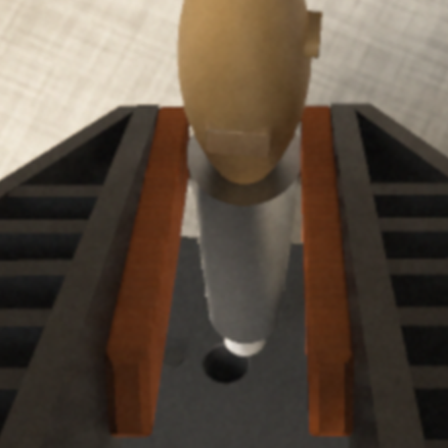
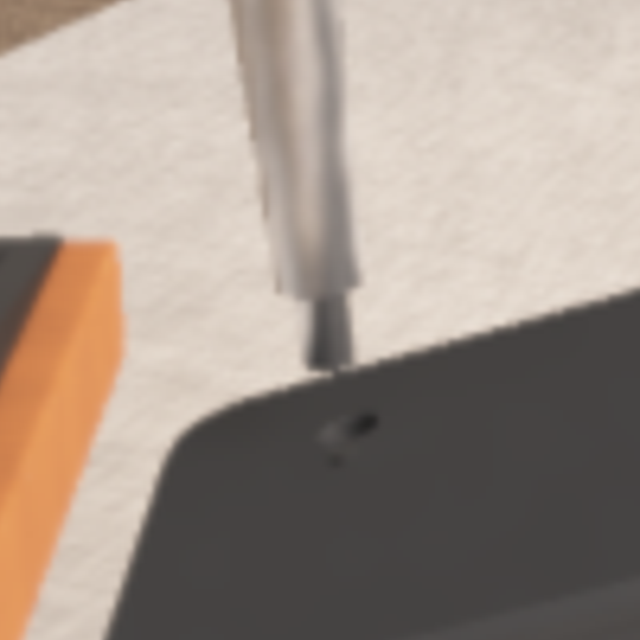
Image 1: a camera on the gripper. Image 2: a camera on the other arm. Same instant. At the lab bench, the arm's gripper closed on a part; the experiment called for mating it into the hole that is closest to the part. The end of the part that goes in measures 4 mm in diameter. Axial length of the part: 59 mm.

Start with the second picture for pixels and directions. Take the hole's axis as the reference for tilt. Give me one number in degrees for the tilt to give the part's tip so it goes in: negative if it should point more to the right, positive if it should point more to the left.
-12°
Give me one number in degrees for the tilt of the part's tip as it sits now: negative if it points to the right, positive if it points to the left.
+12°
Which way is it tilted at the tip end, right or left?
left
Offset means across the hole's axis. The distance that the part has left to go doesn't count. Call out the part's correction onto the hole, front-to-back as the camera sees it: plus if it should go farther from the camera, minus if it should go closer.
-1.9 mm
